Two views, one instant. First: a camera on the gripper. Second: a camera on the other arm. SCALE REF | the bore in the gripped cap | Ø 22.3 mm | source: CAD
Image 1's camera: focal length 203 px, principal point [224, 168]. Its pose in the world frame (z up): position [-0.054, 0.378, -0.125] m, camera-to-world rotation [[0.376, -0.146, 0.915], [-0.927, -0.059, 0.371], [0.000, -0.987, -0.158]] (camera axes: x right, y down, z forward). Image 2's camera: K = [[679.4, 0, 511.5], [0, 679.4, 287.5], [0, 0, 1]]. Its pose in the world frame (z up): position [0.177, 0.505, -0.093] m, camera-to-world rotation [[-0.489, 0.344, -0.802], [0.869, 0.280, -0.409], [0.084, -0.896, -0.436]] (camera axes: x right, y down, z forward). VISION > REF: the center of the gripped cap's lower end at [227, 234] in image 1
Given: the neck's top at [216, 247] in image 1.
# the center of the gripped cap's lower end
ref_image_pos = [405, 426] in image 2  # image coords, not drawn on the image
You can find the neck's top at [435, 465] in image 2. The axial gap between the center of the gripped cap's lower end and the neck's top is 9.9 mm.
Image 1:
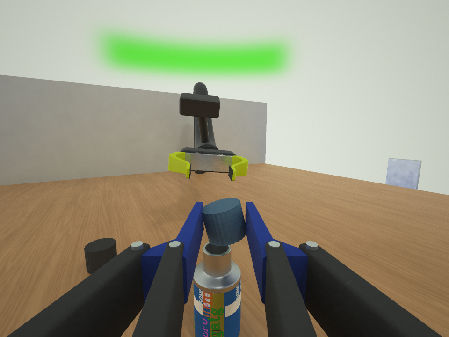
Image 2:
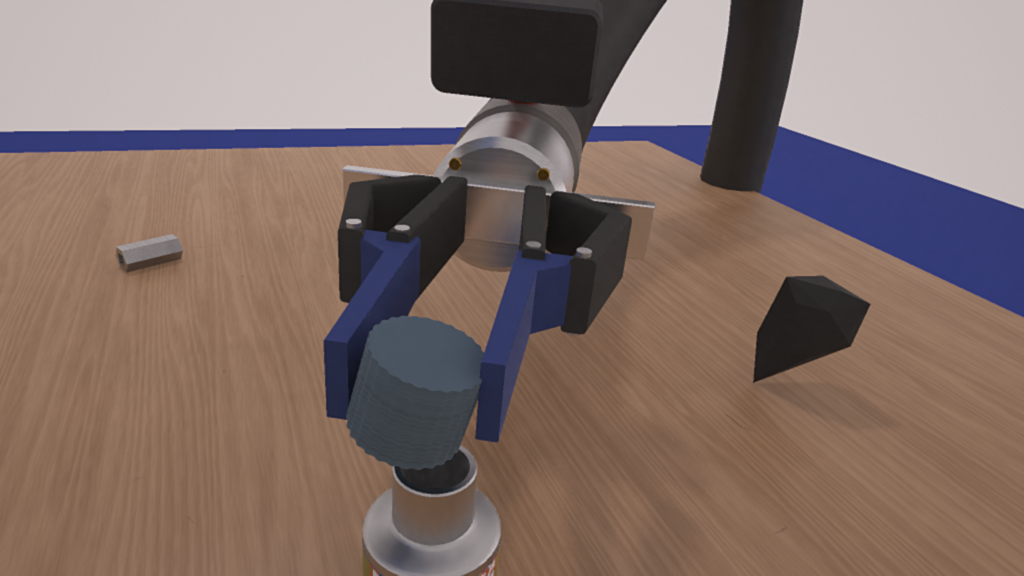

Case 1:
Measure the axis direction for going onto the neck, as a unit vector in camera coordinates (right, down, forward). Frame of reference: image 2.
[-0.08, 0.90, 0.44]
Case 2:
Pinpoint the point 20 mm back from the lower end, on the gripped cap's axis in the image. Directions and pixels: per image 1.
[221, 208]
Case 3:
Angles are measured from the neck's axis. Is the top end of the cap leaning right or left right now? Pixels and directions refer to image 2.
Right
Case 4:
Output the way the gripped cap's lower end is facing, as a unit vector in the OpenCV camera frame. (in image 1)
[0.24, 0.96, 0.15]
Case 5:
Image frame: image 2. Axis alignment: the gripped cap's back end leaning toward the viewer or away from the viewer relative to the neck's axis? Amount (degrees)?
toward, 3°
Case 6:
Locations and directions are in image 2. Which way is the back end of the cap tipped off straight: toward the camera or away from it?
The back end is tipped toward the camera.
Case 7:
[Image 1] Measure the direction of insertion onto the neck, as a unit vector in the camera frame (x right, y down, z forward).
[0.00, 0.99, 0.16]
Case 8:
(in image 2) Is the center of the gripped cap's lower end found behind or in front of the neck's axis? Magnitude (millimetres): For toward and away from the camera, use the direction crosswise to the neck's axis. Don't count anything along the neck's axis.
behind, 2.3 mm
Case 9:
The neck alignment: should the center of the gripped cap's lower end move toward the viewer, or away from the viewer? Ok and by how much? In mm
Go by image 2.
toward, 2.3 mm
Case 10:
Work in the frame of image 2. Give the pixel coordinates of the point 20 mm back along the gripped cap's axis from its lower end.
[427, 359]
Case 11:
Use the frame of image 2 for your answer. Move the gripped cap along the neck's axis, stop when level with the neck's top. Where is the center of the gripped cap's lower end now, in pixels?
[404, 459]
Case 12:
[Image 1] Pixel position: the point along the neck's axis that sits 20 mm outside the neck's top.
[216, 221]
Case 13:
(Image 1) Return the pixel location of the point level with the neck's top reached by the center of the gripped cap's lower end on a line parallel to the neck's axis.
[227, 247]
